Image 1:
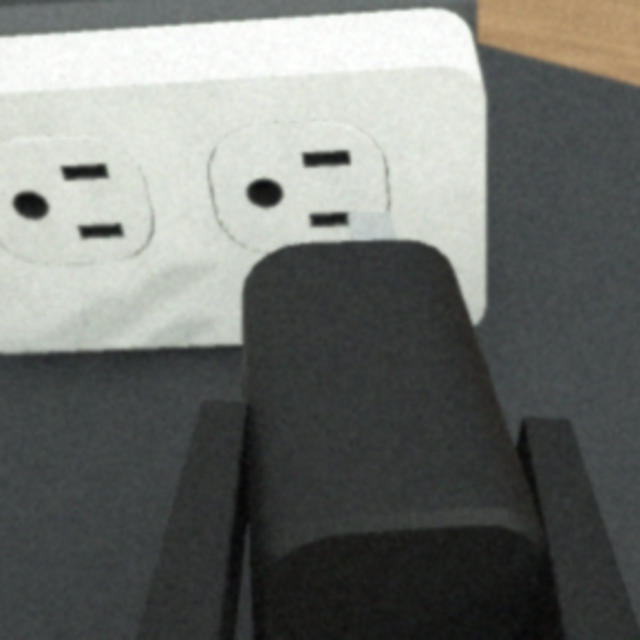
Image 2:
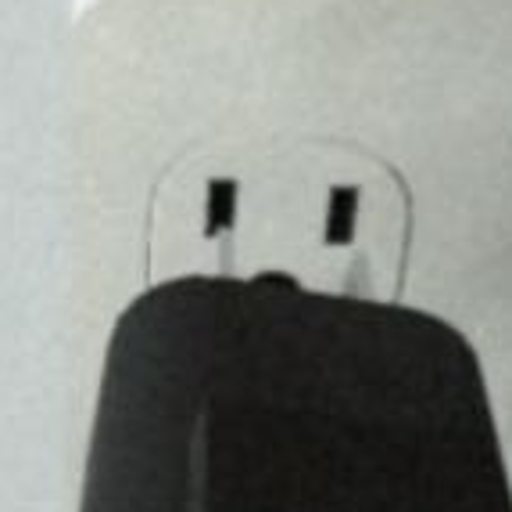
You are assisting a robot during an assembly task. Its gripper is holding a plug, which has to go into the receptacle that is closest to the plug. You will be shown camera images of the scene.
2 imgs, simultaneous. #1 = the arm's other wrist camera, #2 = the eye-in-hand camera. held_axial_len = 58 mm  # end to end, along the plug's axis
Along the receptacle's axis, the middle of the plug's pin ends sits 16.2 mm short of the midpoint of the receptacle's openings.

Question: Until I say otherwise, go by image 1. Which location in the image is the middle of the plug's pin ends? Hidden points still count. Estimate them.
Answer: (332, 248)
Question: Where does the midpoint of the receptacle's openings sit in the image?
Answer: (299, 191)
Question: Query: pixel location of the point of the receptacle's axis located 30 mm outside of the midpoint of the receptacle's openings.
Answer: (288, 319)
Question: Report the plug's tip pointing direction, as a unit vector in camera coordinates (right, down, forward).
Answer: [-0.10, -0.51, 0.85]
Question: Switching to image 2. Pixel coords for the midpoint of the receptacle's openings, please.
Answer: (277, 250)
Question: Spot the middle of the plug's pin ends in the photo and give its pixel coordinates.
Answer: (275, 311)
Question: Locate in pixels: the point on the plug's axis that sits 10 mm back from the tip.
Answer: (278, 375)
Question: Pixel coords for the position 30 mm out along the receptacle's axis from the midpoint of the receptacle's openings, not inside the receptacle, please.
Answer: (283, 466)
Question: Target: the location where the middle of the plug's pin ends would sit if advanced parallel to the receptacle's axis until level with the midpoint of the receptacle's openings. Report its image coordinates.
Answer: (273, 205)
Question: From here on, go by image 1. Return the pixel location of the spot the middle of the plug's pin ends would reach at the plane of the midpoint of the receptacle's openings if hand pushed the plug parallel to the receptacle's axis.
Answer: (334, 185)
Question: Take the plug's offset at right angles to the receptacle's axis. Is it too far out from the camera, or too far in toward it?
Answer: Too far in toward the camera, 2 mm.
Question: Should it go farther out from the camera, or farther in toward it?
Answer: Farther out from the camera, 2 mm.
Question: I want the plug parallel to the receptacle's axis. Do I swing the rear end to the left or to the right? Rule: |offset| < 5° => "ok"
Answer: Left
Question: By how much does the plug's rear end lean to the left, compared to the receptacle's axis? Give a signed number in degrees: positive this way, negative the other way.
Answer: -8
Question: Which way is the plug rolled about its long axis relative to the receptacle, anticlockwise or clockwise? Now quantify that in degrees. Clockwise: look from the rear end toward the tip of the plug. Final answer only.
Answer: 7° clockwise
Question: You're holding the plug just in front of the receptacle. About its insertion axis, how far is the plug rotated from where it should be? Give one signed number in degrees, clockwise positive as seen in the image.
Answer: +7°
